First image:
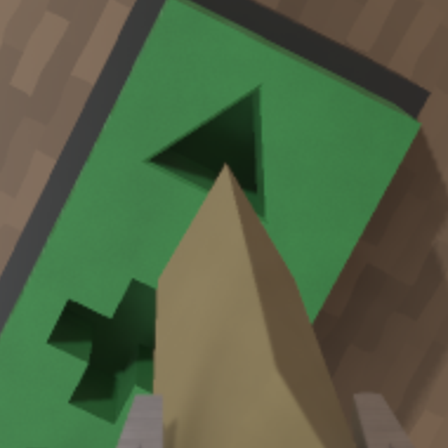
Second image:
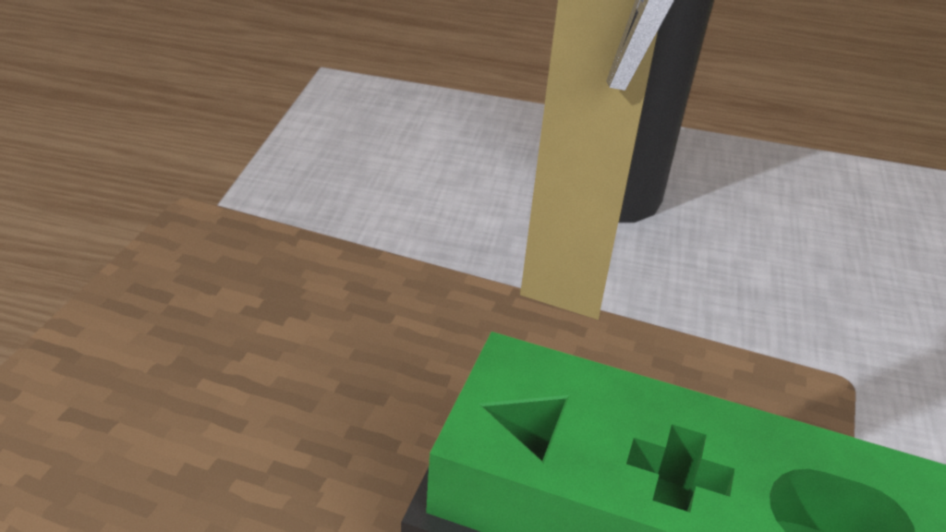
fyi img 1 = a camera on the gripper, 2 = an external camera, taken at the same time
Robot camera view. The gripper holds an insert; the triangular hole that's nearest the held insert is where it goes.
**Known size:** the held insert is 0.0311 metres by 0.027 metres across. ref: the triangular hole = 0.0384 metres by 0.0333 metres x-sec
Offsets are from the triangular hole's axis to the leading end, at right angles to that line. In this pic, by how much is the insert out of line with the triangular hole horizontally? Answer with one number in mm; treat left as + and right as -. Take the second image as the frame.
-5.9 mm

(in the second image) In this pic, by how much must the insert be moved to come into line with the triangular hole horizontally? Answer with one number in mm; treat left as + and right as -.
+5.9 mm

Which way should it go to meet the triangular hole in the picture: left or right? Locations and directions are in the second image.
Left

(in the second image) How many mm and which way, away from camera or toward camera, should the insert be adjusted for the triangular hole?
1.3 mm away from the camera.

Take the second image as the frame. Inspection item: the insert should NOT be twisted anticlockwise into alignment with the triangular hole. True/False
True

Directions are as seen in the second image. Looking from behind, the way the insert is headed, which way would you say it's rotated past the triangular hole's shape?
Counterclockwise.
